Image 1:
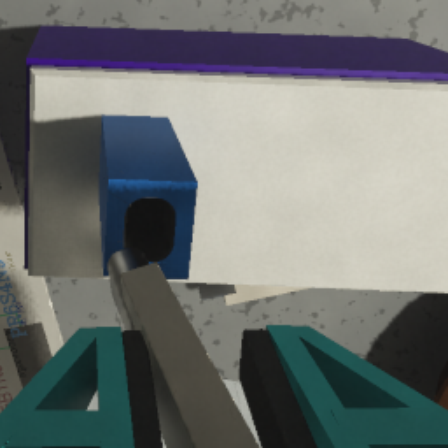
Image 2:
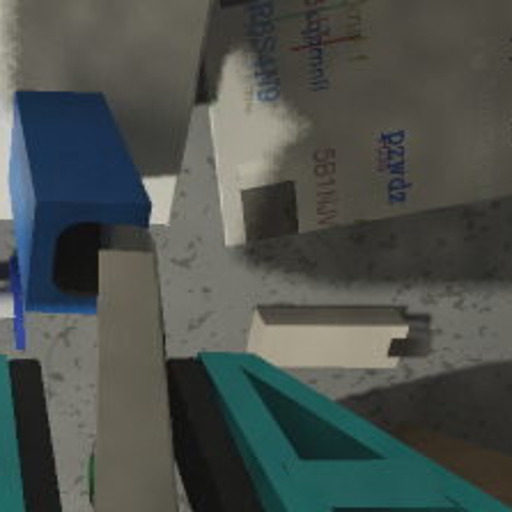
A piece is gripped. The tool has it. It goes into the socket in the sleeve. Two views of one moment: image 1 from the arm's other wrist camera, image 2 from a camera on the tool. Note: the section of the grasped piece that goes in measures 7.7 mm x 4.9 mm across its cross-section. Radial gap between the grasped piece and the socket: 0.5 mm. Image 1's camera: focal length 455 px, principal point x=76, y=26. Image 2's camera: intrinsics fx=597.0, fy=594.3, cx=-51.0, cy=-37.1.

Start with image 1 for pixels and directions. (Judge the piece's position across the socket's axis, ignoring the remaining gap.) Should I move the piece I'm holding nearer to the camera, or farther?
I should move it nearer.
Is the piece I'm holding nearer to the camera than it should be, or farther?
It's farther than it should be.
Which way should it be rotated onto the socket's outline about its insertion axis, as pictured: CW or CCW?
CW
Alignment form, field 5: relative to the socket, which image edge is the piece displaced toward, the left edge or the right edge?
Left edge
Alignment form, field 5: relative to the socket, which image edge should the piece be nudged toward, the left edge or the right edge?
Right edge
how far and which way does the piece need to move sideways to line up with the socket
4 mm right
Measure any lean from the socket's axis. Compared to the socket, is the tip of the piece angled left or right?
Left.
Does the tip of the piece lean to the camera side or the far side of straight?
It leans to the camera side, by 3°.
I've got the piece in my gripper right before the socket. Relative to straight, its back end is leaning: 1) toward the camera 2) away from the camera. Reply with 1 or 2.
2
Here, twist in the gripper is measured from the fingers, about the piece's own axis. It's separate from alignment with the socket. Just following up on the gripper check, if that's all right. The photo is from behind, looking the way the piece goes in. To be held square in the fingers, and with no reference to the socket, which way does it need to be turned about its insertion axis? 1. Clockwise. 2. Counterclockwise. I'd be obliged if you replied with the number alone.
1
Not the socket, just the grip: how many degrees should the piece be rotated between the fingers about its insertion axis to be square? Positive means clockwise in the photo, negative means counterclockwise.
7°
